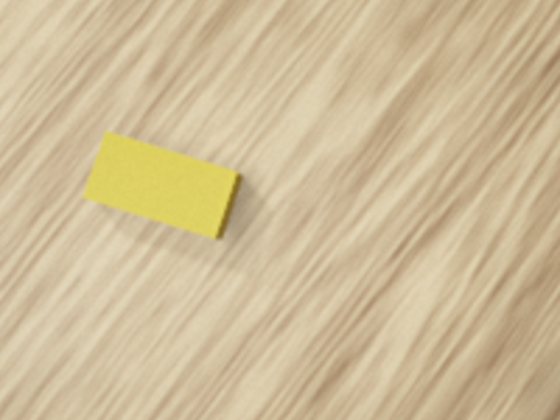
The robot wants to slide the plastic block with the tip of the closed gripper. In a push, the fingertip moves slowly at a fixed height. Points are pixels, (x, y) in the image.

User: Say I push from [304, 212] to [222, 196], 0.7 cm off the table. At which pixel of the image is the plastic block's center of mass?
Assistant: [165, 186]

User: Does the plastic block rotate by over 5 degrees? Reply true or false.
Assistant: false
